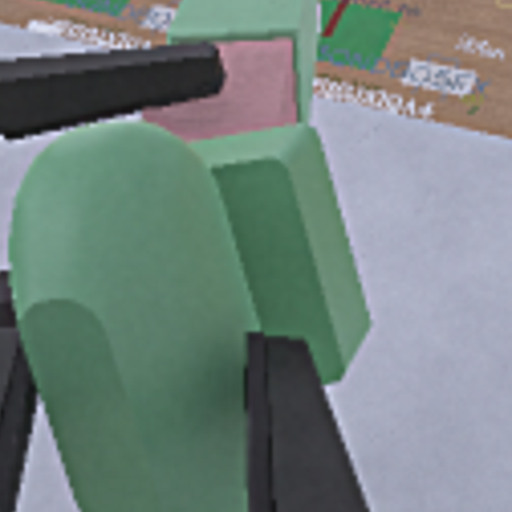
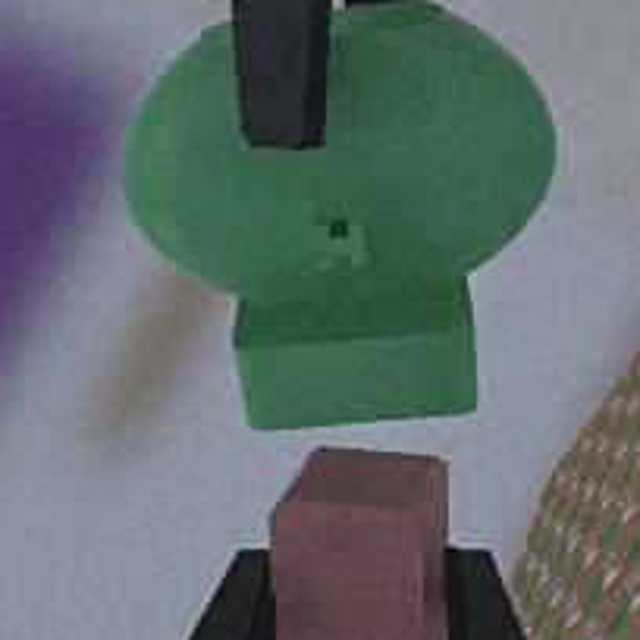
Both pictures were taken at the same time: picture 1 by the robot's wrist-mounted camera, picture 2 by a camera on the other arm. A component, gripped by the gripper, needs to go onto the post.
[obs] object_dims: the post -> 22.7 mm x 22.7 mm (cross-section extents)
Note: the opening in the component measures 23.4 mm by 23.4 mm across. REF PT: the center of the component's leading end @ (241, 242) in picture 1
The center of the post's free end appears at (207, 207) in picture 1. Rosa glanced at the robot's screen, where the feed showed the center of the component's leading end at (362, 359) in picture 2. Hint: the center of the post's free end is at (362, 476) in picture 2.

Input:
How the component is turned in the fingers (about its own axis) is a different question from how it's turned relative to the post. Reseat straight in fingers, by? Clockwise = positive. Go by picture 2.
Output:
+19°
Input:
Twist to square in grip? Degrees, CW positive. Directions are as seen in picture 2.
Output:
+19°
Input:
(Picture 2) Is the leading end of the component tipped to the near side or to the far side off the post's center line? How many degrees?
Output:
far side, 14°
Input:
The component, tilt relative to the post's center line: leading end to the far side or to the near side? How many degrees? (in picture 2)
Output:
far side, 14°
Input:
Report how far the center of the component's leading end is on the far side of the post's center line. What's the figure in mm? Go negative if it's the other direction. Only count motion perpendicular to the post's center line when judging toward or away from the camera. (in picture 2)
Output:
7.0
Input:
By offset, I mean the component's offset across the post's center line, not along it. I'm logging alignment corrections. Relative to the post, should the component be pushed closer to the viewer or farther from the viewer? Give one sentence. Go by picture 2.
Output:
It should be pushed closer to the viewer.
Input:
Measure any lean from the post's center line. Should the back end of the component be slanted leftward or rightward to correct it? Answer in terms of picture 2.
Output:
It should be slanted rightward.
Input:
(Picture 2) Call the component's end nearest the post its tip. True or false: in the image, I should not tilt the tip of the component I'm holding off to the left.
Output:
False
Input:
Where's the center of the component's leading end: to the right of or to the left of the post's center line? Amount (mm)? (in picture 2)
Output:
right, 0.1 mm
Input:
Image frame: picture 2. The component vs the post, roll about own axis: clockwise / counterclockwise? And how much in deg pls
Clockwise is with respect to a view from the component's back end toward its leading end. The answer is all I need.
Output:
counterclockwise, 13°
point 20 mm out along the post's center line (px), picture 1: (193, 265)
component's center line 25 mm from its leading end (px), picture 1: (176, 320)
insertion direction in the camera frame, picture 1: [0.15, -0.34, 0.93]
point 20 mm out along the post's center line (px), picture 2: (361, 350)
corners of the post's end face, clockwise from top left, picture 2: (319, 445), (434, 455), (412, 510), (285, 498)
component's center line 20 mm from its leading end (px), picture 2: (347, 241)
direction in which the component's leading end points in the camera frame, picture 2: [0.11, 0.81, 0.57]
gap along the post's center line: 16.1 mm
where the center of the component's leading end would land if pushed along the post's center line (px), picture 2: (363, 456)
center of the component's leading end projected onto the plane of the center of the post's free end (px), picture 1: (250, 197)
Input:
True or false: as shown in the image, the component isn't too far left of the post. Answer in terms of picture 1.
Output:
True
